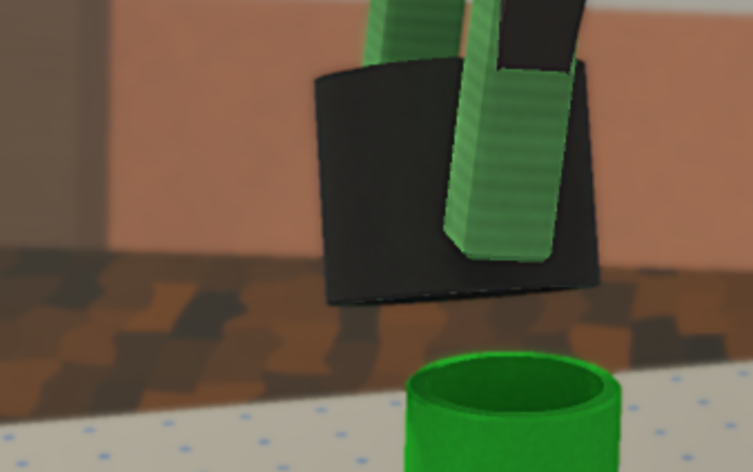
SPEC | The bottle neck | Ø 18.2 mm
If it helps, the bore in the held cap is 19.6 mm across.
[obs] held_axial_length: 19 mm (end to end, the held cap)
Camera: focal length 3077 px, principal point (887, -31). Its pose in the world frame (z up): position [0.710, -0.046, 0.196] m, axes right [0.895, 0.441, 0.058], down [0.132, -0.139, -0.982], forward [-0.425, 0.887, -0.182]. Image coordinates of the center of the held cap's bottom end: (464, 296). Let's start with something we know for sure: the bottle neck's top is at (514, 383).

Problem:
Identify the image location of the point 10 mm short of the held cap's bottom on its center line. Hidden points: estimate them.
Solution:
(456, 176)
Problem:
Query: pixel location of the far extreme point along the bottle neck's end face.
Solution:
(515, 350)
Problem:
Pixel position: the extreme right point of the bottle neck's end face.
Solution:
(623, 385)
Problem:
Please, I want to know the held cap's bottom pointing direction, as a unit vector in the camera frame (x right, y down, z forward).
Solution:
[0.08, 0.99, -0.13]
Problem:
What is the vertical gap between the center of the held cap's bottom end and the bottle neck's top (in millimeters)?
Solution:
7.9
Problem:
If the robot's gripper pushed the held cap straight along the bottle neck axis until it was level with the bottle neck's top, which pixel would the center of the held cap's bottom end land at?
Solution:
(461, 387)
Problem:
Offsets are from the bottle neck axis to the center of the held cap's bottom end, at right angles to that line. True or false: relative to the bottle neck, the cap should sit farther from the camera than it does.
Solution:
True
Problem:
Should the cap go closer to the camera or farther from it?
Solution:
Farther
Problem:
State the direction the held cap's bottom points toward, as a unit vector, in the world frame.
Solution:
[0.26, -0.21, -0.94]
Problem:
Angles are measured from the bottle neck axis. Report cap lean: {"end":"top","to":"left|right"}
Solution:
{"end":"top","to":"left"}
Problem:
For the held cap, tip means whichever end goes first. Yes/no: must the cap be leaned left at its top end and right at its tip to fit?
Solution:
no
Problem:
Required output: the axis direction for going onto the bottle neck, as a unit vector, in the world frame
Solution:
[0.00, 0.00, -1.00]
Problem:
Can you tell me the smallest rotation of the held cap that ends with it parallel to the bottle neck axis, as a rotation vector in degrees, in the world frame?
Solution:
[12, 15, 0]
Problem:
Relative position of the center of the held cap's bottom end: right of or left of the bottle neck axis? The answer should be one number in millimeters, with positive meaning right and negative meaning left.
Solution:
-4.4
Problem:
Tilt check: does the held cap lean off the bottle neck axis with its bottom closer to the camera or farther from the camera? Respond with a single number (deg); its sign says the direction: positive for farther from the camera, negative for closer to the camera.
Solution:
-19
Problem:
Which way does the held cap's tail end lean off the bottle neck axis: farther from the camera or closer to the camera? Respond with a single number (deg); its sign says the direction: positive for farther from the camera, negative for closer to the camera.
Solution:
+19
